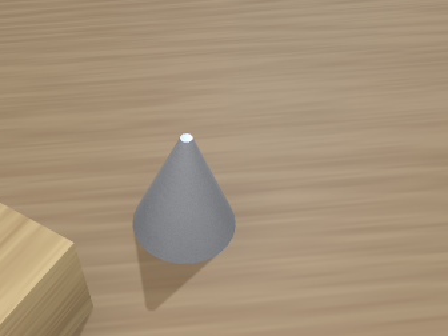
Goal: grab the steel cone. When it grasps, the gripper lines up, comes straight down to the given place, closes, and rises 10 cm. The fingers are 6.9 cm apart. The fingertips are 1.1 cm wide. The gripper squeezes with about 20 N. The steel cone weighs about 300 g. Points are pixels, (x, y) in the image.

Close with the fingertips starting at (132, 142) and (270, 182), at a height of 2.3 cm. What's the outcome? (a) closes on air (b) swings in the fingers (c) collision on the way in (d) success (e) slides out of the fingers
e
